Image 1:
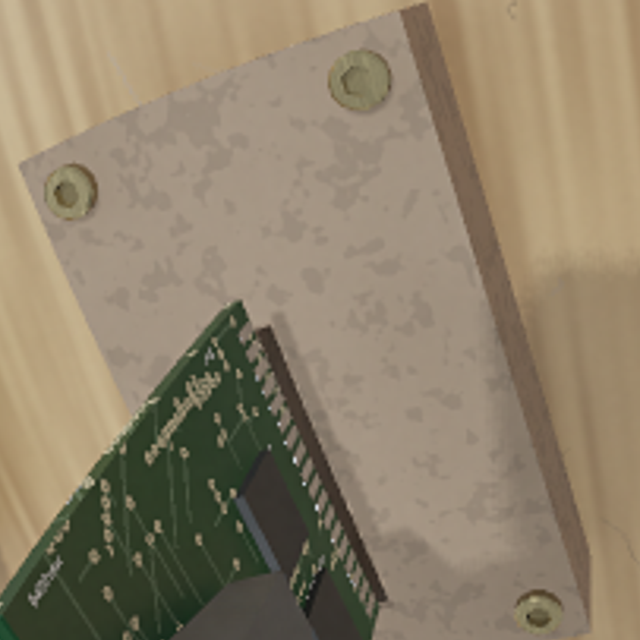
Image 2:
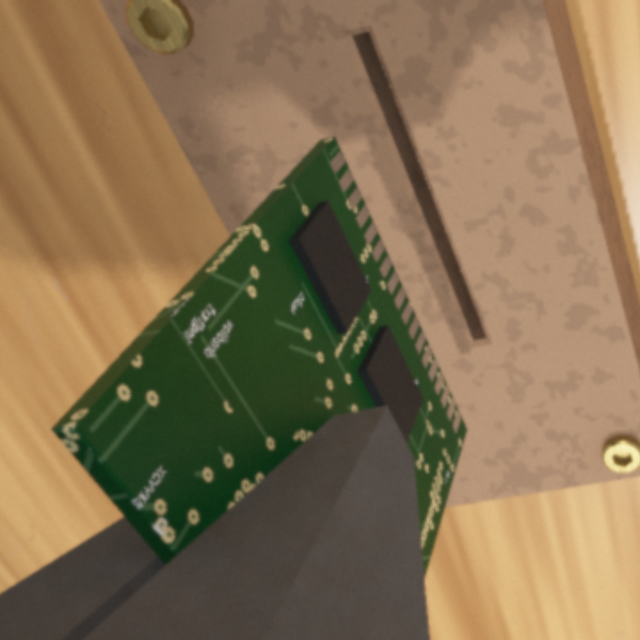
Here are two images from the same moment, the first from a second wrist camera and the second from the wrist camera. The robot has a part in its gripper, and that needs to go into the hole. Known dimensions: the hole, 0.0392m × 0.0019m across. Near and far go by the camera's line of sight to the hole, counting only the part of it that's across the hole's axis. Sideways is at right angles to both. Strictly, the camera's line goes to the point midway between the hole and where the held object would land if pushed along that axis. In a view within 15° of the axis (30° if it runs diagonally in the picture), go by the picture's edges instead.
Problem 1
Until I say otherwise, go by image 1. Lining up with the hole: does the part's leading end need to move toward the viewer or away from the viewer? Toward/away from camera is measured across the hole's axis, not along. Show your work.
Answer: Image 1: leading end at [307, 465], hole at [324, 477]
Image 2: leading end at [403, 300], hole at [426, 206]
Let g be the gap along the axis, d the offset away from image 1's camera, and s the offset to the right in image 1
s ≈ -2.3 mm
In image 1 it looks -0.5 mm out along the axis: 0.55 g + 0.83 d + 0.01 s = -0.5
In image 2 it looks 10.8 mm out along the axis: 0.45 g - 0.89 d + 0.04 s = 10.8
Solving: g = 10.0 mm, d = -7.2 mm
=> Away

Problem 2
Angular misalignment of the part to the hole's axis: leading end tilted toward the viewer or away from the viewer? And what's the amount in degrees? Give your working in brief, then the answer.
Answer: Leading end at [307, 465]
10 mm back along its center line: [283, 517]
If it were straight, that would be at [283, 517]
The difference has a component of 0.0 px toward the viewer
At about 8.32 px/mm, that's 0.0 / 8.32 = 0.0 mm
Its tail end leans asin(0.0 / 10) = 0° that way
=> 0°

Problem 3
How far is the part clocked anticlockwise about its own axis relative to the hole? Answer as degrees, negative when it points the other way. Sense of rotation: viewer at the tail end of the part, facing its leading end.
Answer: 1

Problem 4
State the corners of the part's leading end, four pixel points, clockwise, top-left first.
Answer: [227, 304], [241, 299], [379, 605], [367, 607]

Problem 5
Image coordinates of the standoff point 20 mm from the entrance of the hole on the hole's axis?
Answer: [282, 579]

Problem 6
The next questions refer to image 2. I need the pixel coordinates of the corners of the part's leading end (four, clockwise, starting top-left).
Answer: [321, 139], [335, 136], [467, 427], [455, 429]

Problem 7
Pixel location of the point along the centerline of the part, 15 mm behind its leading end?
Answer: [368, 372]

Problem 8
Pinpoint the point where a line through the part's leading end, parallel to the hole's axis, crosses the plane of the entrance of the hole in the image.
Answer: [421, 261]

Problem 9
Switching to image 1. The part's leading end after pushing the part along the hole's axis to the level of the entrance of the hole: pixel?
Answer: [327, 421]
